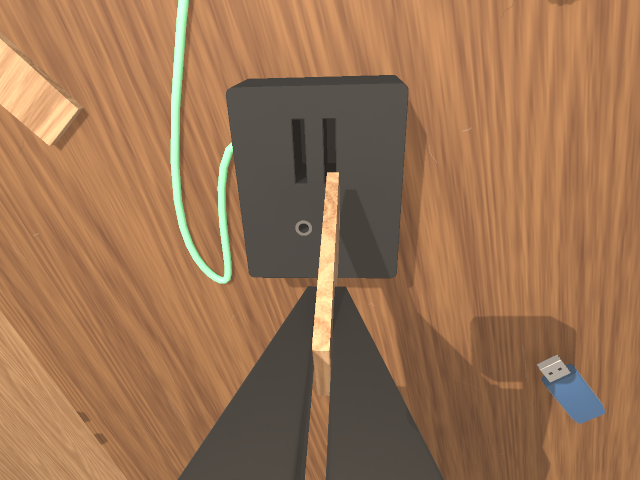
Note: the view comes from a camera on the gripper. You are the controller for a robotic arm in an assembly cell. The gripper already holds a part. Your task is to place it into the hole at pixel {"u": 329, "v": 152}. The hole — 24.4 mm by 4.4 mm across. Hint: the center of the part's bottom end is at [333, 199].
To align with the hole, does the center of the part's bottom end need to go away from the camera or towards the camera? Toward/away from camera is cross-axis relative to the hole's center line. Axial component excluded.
towards

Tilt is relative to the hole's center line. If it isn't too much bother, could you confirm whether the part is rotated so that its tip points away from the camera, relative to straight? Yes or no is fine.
No

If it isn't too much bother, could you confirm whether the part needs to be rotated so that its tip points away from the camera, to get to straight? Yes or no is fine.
Yes
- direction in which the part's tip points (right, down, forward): [0.06, -0.71, 0.70]
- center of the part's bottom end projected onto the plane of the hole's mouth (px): [334, 189]
